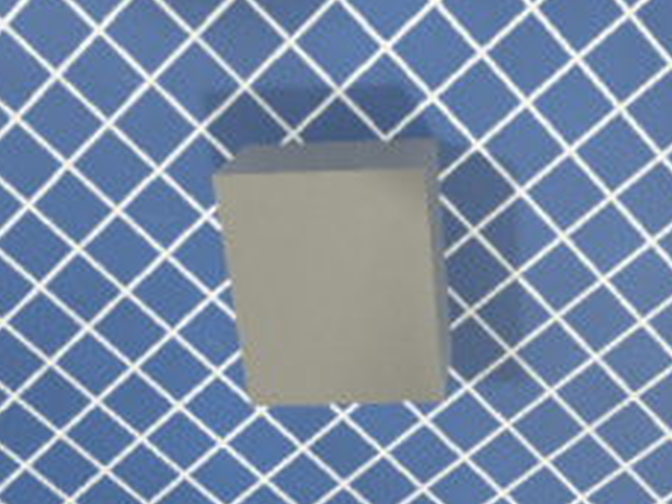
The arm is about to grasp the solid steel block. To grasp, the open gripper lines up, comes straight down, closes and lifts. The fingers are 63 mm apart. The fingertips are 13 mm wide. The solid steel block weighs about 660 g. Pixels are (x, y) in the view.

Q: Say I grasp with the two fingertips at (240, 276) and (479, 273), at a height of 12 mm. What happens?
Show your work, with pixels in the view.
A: Way in: clear.
The fingers overlap it by 15 mm from their tips.
Width at the pads: 50 mm
Once gripped, the pads press on it head-on.
Weight: about 660 g
Center of mass: (343, 271), 1 mm horizontally from the middle of where it's gripped
The pads can hold that.
Answer: It's held firmly, and lifts cleanly.
